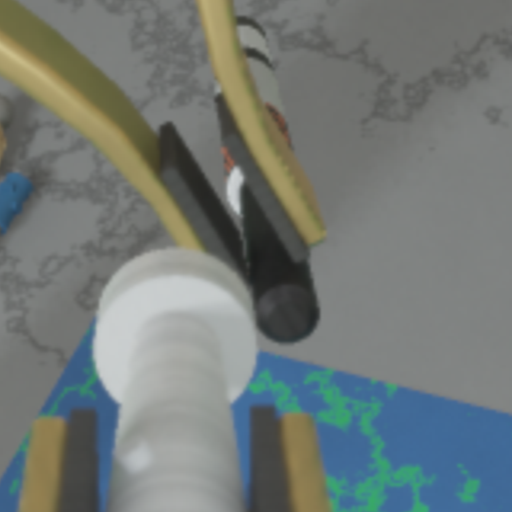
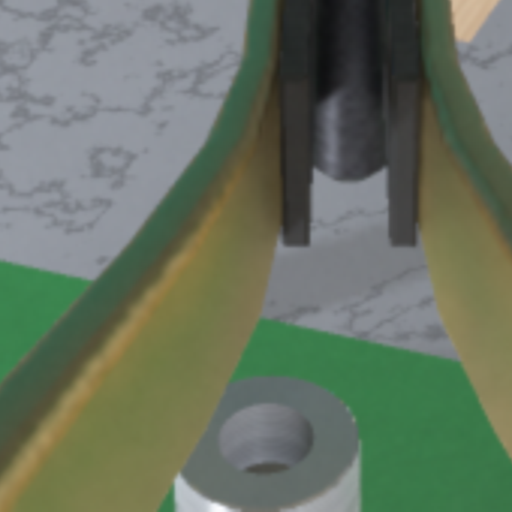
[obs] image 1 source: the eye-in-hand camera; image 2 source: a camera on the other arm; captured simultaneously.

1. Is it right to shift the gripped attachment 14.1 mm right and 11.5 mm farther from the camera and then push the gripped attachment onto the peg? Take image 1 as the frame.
Yes. It's already straight, so go ahead.
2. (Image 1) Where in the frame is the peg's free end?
[288, 320]
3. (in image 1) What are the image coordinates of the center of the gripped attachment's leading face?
[175, 319]
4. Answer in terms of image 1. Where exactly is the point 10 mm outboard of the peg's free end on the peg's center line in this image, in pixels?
[294, 354]
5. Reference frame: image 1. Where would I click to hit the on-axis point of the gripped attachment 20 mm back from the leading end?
[175, 396]
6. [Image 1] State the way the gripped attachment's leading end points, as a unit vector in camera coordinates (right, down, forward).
[0.00, -0.35, 0.94]
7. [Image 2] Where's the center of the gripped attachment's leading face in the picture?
[266, 437]
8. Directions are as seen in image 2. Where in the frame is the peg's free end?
[349, 167]
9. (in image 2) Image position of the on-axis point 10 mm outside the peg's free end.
[349, 247]
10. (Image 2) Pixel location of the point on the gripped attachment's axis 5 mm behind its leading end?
[267, 478]
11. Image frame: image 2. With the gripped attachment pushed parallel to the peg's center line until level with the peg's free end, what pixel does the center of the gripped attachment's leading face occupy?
[262, 266]
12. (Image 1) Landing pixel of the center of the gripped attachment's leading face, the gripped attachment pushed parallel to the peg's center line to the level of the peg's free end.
[173, 252]
